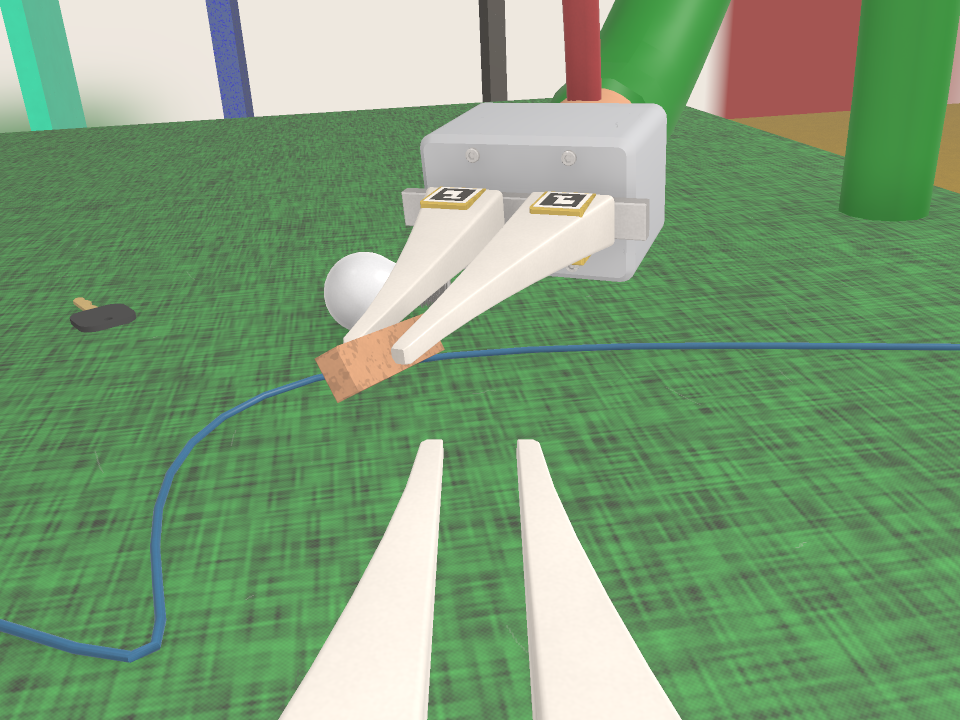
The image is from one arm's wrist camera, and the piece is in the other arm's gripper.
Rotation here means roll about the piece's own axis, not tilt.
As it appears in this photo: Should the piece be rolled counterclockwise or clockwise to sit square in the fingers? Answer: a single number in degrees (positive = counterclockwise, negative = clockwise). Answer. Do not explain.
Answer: -31
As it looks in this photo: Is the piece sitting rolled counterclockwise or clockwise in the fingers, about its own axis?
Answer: counterclockwise
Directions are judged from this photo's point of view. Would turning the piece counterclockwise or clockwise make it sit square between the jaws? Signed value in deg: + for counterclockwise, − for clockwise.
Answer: -31
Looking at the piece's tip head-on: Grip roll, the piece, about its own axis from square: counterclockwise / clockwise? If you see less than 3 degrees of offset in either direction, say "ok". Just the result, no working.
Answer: counterclockwise
